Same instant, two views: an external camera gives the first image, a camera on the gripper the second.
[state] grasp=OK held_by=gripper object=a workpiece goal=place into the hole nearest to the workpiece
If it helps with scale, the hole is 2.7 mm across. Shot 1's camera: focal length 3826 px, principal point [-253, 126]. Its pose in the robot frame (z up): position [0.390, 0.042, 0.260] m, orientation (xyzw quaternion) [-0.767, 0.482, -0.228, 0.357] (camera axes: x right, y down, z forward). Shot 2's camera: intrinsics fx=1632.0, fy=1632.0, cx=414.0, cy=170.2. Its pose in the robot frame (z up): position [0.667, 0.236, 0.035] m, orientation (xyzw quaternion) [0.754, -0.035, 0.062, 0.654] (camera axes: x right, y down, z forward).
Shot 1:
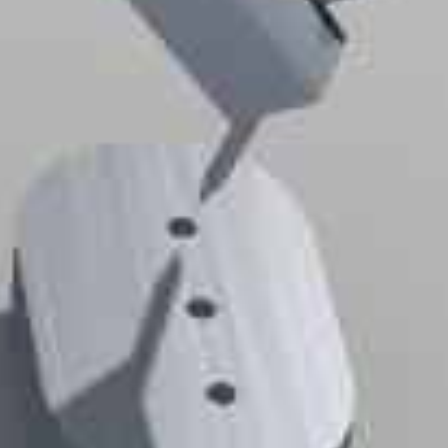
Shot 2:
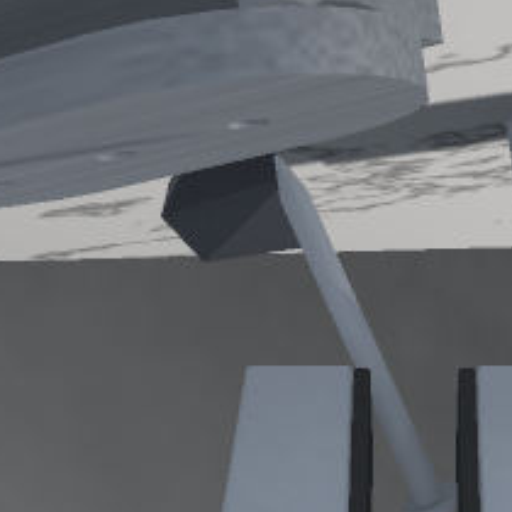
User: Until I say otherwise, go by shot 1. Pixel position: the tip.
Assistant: [199, 203]
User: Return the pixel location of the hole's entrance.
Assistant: [181, 227]
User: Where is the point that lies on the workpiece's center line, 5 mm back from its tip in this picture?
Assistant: [222, 163]
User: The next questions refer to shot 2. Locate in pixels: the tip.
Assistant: [276, 155]
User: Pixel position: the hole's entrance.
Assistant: [249, 123]
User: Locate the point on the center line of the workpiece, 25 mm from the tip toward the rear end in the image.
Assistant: [414, 464]
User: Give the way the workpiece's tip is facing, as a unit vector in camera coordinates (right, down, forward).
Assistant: [-0.39, -0.90, -0.18]
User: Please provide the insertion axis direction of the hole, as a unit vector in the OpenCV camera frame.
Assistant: [-0.14, -0.98, 0.14]
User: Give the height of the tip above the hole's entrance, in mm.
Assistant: 2.3 mm
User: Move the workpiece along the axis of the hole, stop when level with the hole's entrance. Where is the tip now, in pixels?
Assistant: [271, 123]
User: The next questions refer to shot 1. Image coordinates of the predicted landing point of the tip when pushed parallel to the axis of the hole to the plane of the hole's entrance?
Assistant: [197, 221]
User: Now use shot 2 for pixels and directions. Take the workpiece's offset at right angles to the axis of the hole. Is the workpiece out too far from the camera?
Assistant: Yes
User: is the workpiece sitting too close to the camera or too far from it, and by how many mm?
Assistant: too far from the camera, 1.0 mm
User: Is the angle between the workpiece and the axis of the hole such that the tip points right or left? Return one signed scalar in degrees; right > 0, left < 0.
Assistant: -17
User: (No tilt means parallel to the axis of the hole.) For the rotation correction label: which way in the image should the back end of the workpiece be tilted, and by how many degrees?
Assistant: Left, 17°
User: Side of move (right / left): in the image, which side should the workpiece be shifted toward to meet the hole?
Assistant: Left
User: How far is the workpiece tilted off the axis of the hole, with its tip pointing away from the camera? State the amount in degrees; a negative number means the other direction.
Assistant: -17
